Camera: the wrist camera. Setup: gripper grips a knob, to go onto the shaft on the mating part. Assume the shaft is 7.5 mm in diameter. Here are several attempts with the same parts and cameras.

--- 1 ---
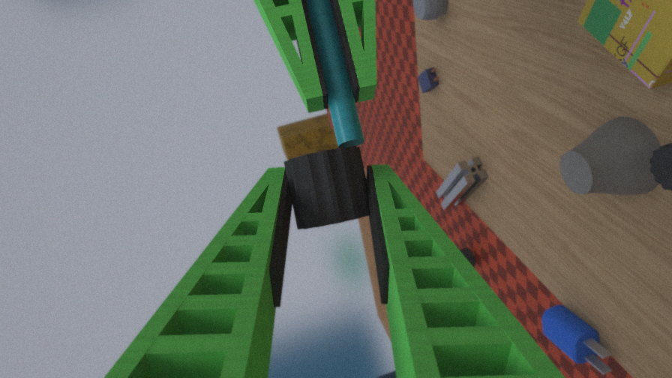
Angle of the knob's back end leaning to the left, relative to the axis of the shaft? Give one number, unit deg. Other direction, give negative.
1.5

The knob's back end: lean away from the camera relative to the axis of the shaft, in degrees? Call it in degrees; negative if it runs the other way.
9.6

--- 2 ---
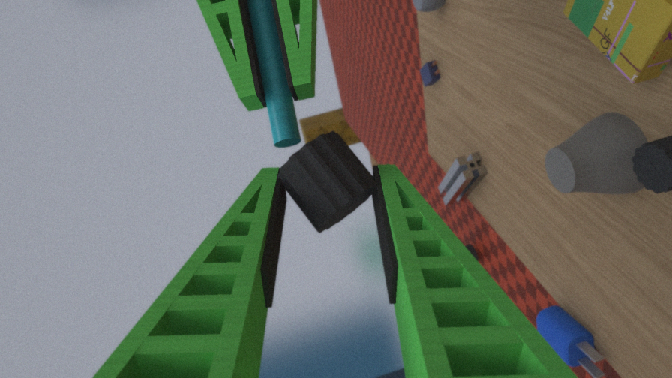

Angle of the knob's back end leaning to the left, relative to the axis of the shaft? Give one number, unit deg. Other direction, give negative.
-25.7

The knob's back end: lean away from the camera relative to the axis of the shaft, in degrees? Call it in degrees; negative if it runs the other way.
-3.8

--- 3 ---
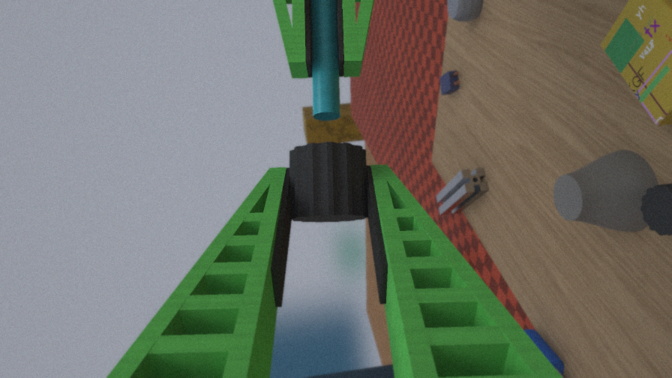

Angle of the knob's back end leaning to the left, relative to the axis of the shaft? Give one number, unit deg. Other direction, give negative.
0.0

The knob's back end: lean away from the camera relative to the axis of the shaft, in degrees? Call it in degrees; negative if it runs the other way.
0.0

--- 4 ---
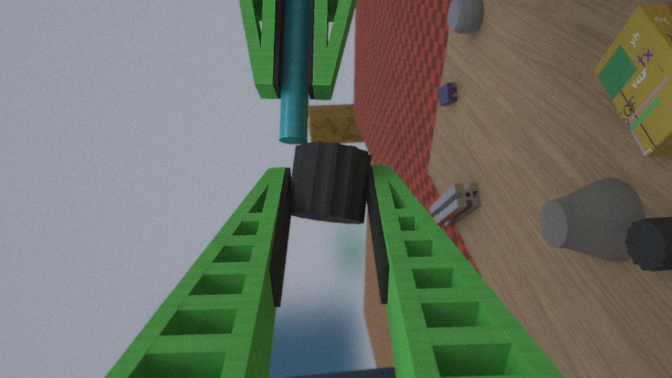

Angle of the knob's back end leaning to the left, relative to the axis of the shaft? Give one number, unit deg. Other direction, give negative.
5.8

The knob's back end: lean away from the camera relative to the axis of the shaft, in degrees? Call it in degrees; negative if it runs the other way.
0.6

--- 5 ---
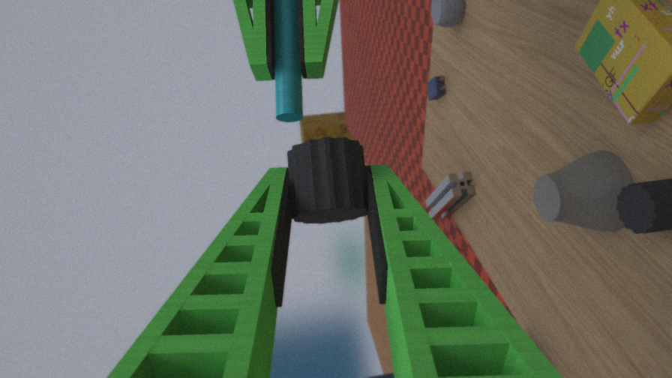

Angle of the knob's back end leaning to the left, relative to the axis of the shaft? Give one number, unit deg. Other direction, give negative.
-2.9

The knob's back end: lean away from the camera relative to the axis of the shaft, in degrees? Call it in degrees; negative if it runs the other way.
-4.2

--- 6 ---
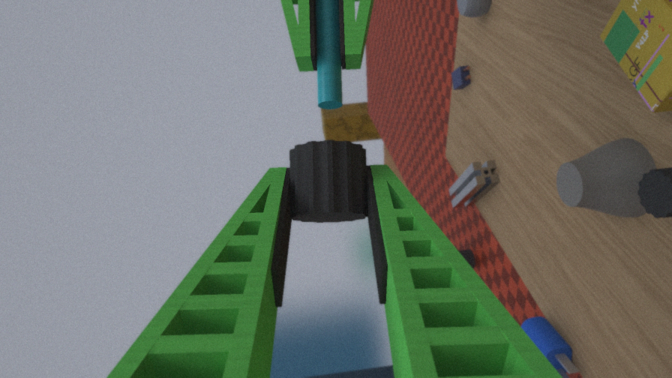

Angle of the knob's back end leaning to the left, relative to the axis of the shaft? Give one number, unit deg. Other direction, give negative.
0.1

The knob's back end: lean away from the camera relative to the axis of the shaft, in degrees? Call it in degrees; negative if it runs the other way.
-2.1

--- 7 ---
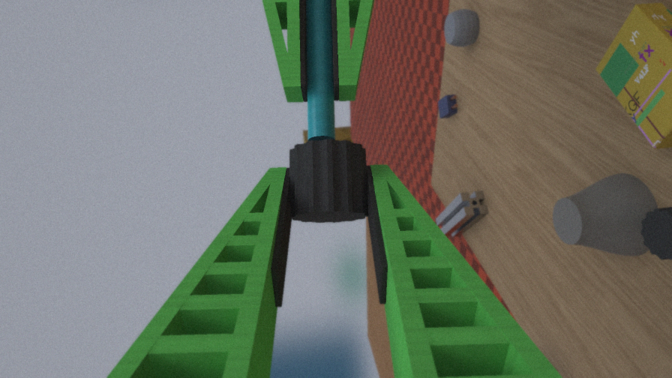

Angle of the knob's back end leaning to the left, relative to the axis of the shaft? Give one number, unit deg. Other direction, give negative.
0.0

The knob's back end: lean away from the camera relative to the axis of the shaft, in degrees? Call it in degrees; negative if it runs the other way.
0.0
